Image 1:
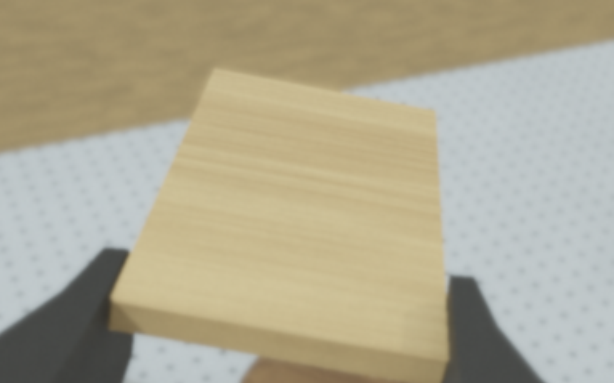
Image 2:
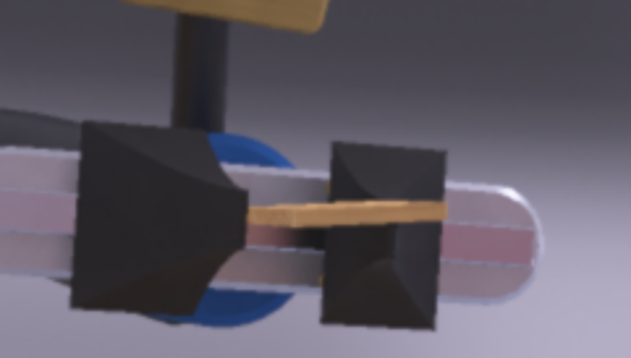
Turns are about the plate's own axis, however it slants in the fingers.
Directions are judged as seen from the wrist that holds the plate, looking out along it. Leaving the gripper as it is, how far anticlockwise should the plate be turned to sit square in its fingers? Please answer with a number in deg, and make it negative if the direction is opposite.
+6.8
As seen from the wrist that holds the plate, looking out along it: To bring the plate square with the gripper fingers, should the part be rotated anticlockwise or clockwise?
anticlockwise
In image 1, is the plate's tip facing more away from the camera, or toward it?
away
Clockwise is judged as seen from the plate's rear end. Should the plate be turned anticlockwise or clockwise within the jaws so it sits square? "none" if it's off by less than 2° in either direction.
anticlockwise
